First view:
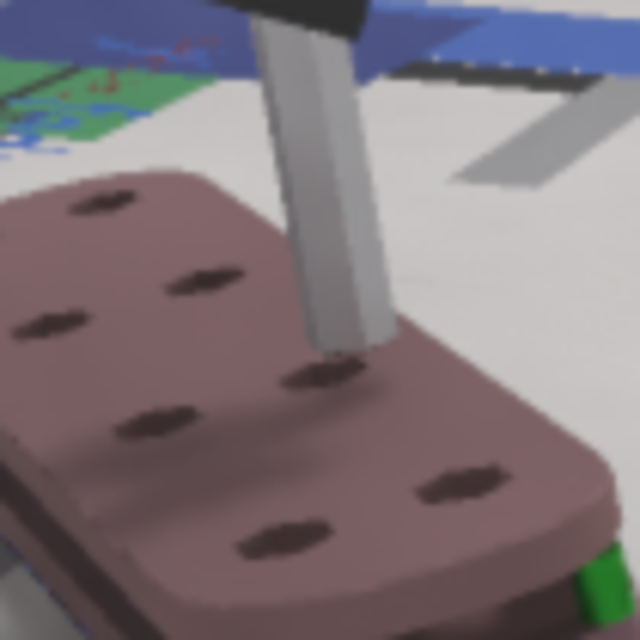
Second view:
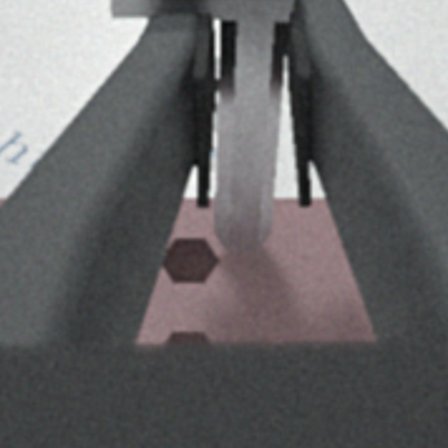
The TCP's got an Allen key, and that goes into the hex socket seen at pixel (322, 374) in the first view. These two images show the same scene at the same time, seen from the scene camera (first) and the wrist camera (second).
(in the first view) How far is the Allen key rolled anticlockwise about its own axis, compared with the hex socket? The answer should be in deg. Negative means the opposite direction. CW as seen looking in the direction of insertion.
0
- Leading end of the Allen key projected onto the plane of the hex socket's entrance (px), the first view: (363, 388)
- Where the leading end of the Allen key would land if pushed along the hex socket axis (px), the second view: (242, 251)
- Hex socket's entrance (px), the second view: (189, 260)
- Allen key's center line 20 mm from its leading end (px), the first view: (318, 141)
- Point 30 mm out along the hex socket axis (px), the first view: (256, 76)
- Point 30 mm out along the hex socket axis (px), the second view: (184, 139)
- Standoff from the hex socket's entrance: 4.5 mm
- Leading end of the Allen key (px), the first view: (353, 343)
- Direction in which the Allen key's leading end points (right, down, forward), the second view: [-0.03, 0.71, 0.70]

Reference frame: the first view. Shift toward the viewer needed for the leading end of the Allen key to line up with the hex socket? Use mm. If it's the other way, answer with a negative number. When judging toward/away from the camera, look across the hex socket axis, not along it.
-7.7

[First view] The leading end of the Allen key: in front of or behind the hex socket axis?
In front
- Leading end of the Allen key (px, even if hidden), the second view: (242, 234)
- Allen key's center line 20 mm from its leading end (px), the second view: (247, 150)

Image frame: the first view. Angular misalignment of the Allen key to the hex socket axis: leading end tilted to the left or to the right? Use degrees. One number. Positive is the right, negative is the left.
-2

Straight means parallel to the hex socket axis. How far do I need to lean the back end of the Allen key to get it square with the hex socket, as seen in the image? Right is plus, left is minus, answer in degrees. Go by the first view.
-2°
